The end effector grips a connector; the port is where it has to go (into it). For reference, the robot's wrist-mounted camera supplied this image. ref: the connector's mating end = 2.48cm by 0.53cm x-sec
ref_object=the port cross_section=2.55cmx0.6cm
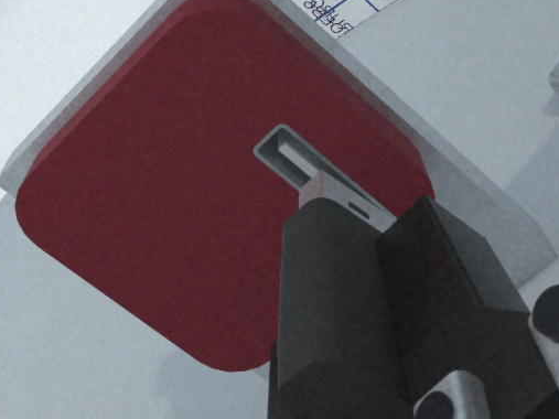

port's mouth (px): [326, 186]
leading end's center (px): [372, 221]
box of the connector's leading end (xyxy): [298, 168, 444, 271]
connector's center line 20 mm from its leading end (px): [383, 331]
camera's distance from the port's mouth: 12.7 cm
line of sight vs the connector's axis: 42°
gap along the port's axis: 8.6 mm
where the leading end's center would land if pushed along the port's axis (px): [365, 190]
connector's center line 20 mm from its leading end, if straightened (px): [394, 315]
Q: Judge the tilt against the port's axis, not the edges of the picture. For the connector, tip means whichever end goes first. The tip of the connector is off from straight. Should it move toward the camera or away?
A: away
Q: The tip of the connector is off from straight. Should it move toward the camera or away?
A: away
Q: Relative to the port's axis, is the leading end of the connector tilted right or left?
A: right
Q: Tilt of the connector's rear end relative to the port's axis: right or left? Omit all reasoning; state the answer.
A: left
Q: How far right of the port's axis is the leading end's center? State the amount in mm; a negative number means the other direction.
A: +6.0
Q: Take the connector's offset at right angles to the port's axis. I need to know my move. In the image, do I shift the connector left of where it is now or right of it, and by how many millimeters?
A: Left of it, 6.0 mm
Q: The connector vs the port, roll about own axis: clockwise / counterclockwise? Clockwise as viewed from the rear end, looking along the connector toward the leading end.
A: counterclockwise
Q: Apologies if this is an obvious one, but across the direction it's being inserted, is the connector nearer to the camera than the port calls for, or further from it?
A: further
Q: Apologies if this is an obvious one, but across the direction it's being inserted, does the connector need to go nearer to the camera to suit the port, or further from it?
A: nearer
